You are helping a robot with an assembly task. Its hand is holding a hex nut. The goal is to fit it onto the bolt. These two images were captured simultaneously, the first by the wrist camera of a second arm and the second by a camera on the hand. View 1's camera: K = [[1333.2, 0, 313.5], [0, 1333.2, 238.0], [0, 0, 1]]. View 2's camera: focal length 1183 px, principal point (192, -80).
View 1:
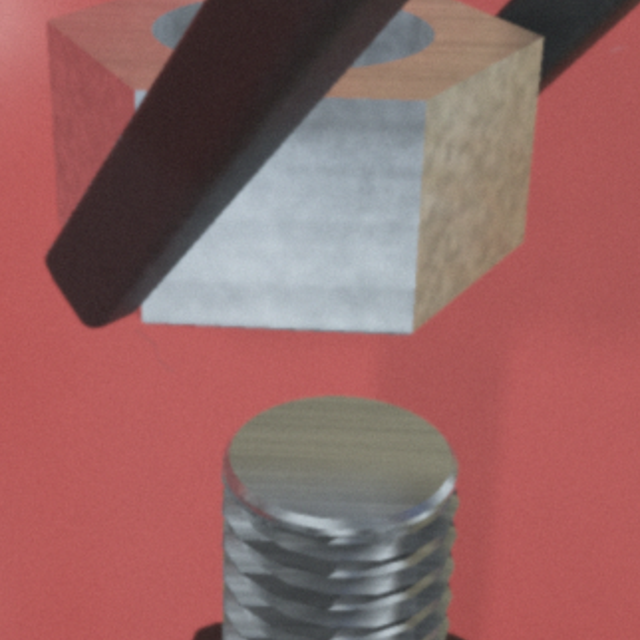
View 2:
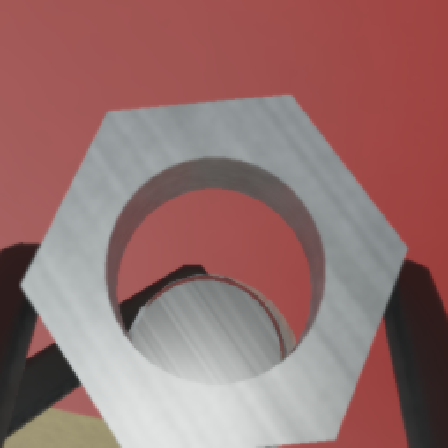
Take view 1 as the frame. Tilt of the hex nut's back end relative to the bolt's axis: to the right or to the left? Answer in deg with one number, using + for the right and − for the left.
0

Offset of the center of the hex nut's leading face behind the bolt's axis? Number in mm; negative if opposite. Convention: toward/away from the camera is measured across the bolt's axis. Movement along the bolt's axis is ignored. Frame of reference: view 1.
3.7

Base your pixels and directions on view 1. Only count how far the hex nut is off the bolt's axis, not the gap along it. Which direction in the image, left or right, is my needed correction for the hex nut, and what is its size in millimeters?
Right, 3.7 mm

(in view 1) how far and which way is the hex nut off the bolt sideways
3.7 mm left

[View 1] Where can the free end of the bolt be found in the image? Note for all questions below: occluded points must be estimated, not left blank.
(340, 453)

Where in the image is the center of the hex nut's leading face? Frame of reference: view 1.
(289, 237)

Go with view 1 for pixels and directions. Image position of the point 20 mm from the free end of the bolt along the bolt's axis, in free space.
(351, 167)

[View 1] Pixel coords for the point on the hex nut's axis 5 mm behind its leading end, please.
(291, 163)

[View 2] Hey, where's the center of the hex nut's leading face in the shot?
(214, 286)

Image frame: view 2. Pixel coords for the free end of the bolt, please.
(205, 358)

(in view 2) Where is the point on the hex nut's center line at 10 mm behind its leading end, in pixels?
(214, 272)

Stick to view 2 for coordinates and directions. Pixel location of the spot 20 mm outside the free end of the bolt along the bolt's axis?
(204, 344)

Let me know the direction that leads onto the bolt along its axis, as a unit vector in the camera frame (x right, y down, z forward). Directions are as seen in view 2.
[0.01, 0.39, 0.92]

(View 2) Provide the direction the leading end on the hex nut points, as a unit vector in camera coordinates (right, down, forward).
[0.01, 0.39, 0.92]

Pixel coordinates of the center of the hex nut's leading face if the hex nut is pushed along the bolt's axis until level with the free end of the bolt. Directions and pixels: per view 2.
(213, 301)

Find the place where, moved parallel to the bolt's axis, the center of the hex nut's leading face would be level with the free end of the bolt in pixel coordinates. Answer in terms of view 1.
(286, 420)
